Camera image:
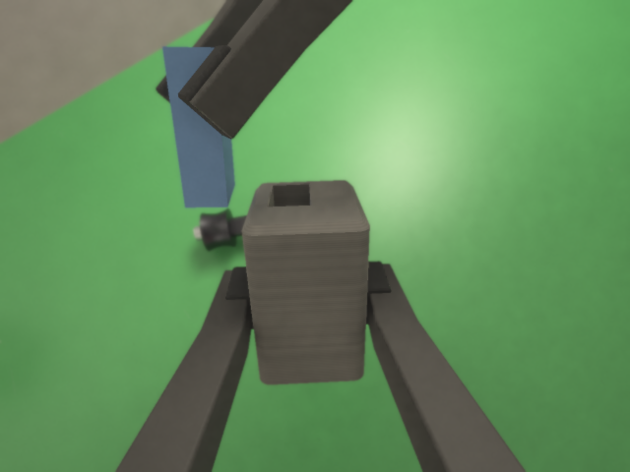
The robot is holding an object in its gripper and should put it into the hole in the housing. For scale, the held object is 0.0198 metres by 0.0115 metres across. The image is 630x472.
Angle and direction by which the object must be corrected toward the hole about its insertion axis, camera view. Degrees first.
3° clockwise
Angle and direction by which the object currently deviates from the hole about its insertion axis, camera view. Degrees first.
3° counterclockwise
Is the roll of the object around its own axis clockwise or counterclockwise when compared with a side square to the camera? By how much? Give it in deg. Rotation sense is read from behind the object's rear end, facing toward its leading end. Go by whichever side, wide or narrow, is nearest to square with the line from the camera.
clockwise, 11°
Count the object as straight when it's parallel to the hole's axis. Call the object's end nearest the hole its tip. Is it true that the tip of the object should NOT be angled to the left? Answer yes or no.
yes
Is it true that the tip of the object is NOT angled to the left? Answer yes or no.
no
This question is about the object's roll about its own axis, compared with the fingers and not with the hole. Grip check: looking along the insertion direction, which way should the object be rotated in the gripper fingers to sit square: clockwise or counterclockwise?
Counterclockwise
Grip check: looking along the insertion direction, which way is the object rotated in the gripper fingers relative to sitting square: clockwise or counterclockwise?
Clockwise
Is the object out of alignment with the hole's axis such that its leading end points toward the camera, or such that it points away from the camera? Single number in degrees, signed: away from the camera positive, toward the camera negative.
1
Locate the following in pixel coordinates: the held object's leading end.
(212, 195)
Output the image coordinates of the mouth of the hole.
(290, 193)
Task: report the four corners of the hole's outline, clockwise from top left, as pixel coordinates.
(272, 184), (309, 183), (310, 204), (267, 206)
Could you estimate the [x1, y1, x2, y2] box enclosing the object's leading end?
[184, 185, 235, 207]
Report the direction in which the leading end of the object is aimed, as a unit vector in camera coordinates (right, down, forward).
[-0.02, 0.90, 0.43]
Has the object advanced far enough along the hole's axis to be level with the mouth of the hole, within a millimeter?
yes
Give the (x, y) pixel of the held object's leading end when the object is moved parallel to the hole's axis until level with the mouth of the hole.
(212, 197)
